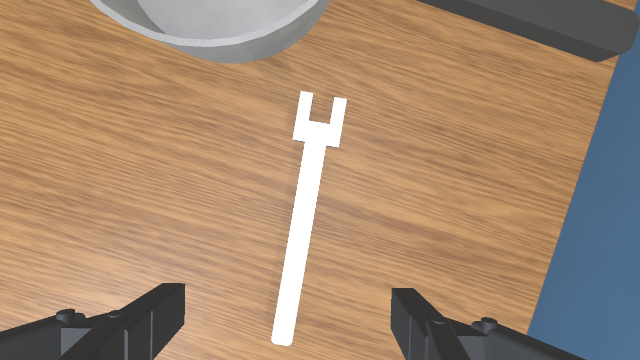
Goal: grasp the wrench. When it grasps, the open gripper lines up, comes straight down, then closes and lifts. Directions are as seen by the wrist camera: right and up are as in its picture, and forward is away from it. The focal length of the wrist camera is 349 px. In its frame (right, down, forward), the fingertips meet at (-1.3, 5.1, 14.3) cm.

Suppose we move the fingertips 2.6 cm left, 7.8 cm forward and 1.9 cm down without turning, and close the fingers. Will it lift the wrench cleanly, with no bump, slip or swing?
Yes.

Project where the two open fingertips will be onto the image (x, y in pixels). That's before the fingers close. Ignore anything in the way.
(192, 289) and (325, 292)

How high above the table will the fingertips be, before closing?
0.3 cm

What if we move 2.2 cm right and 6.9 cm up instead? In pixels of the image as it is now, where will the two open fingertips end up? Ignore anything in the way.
(238, 133) and (443, 138)

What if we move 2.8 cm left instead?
(115, 303) and (321, 307)

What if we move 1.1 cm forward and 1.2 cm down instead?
(195, 321) and (385, 325)

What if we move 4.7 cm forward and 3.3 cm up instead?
(218, 211) and (373, 215)

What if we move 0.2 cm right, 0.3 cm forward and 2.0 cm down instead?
(192, 349) and (393, 353)

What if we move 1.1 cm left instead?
(158, 303) and (364, 307)
